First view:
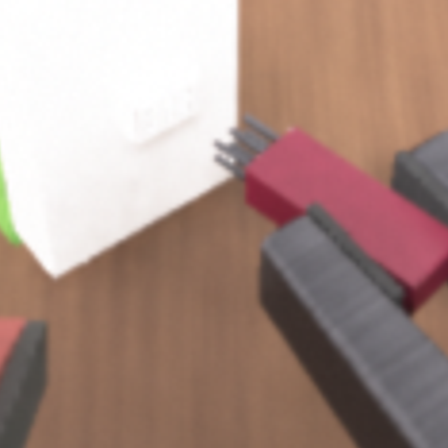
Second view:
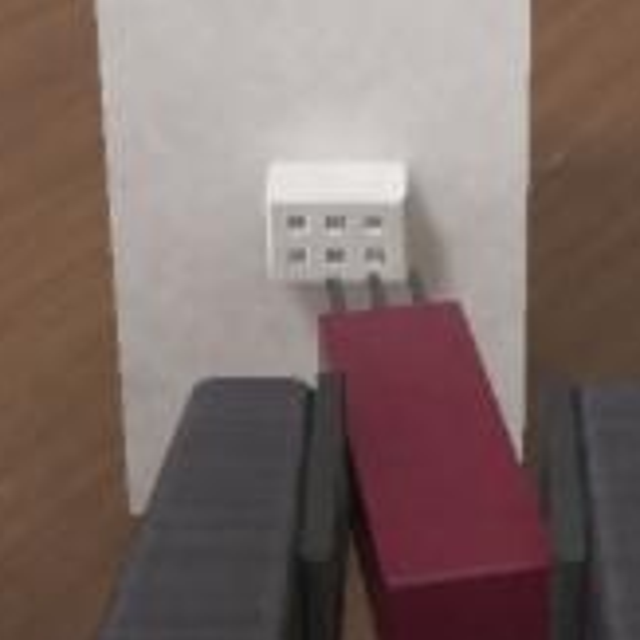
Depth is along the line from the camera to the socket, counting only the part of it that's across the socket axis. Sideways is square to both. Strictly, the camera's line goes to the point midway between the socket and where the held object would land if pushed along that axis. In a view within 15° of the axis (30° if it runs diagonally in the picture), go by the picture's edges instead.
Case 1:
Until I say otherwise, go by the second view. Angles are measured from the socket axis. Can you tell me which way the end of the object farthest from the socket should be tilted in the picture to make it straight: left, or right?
Left
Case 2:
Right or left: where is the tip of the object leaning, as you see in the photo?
left
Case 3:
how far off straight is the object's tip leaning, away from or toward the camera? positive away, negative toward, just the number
+2.6°
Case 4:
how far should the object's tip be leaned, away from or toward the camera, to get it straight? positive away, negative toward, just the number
-2.6°
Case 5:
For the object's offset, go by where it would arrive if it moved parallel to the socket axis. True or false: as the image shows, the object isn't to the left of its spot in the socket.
True
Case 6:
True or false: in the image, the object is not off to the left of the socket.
True
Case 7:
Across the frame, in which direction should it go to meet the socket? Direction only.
left
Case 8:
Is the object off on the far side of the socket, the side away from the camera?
No
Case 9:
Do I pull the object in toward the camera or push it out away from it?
Push it out away from the camera, 2 mm.
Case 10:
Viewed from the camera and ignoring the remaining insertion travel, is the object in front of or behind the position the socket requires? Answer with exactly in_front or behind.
in_front
